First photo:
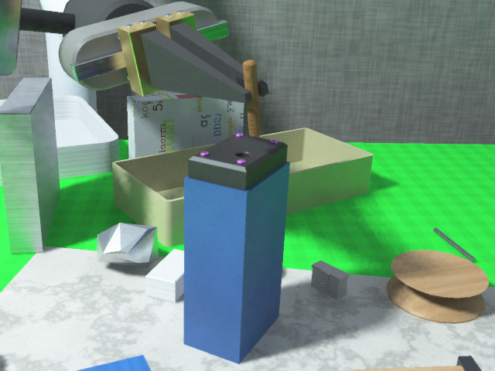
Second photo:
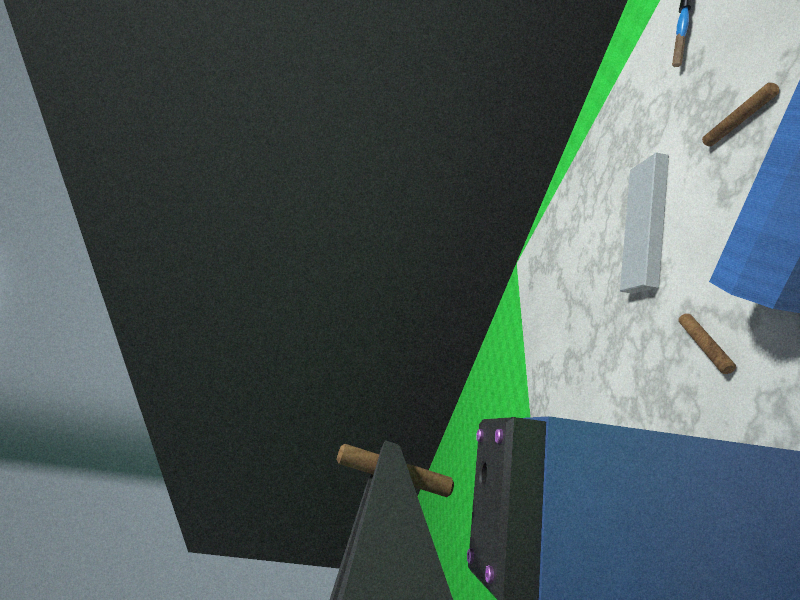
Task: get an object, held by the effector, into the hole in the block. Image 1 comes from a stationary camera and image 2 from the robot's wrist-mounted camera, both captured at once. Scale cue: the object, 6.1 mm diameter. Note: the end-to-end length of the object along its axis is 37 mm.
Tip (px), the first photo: (255, 135)
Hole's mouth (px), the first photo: (243, 154)
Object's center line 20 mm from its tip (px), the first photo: (252, 96)
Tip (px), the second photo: (451, 488)
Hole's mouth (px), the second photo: (483, 474)
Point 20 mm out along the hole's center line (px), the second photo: (419, 465)
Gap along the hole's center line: 8.6 mm
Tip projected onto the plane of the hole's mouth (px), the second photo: (478, 491)
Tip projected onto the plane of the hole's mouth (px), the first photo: (255, 152)
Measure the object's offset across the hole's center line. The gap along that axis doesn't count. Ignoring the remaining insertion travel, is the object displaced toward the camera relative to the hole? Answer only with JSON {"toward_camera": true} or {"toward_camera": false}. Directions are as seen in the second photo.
{"toward_camera": false}
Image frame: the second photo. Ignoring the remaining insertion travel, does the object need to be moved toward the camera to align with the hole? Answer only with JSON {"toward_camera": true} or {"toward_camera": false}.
{"toward_camera": true}
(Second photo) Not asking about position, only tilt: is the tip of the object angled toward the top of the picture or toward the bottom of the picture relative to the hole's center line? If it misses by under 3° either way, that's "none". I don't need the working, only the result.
Down
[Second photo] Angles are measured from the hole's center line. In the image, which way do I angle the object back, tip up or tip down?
Tip up
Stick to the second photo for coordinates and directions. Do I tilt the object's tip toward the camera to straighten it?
Yes.
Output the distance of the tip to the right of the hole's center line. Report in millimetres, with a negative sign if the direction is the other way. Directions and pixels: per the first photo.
+5.6
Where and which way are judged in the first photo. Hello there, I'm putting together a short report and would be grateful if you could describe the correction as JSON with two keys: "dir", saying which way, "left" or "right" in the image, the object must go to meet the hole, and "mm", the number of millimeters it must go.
{"dir": "left", "mm": 5.6}
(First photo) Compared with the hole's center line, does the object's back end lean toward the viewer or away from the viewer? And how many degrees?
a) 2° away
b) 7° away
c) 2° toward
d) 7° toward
d
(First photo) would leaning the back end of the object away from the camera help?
yes
